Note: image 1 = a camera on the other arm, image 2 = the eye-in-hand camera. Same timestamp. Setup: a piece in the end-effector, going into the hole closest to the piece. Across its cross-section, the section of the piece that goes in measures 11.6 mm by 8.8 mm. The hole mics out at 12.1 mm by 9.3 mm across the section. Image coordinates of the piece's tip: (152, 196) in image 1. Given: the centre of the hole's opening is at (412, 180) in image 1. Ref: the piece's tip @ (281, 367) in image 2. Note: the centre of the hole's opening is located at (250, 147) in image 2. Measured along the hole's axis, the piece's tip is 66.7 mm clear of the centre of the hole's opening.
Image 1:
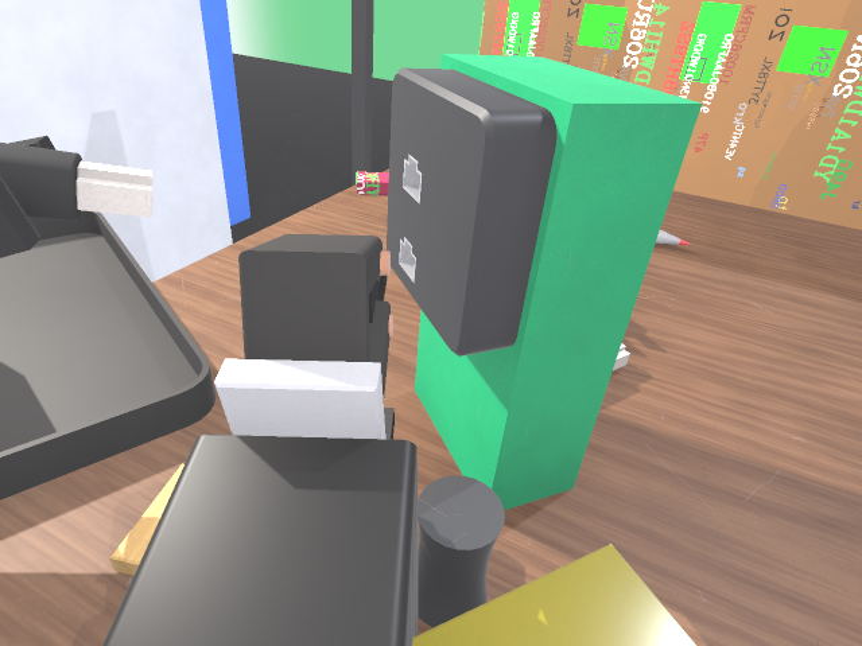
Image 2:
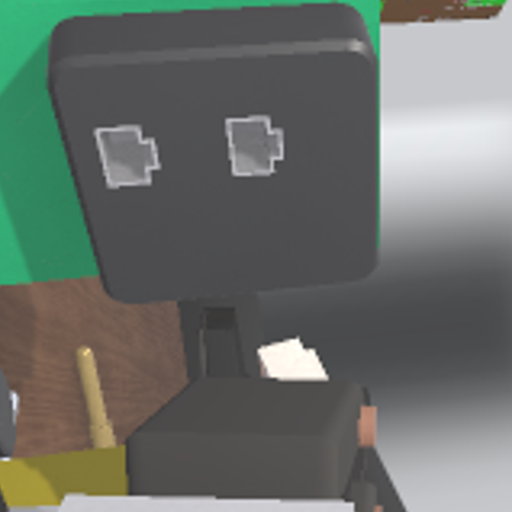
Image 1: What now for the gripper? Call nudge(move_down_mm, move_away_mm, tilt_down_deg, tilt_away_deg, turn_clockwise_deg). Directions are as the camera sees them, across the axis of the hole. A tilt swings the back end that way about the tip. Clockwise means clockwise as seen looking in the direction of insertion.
nudge(-0.1, -2.6, 11, 4, 1)
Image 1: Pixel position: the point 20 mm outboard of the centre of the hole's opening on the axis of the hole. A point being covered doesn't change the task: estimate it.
(342, 184)
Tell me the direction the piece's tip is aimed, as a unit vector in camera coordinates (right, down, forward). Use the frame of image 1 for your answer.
[0.89, 0.02, 0.46]
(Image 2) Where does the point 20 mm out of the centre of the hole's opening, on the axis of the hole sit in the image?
(260, 205)
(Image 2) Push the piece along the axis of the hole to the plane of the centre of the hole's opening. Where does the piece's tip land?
(244, 137)
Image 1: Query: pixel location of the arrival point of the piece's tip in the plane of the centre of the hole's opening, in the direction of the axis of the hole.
(408, 181)
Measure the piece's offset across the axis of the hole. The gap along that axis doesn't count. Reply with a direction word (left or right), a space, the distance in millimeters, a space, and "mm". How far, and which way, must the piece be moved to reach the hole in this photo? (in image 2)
right 0.9 mm
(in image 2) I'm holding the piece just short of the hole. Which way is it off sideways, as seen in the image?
Left.
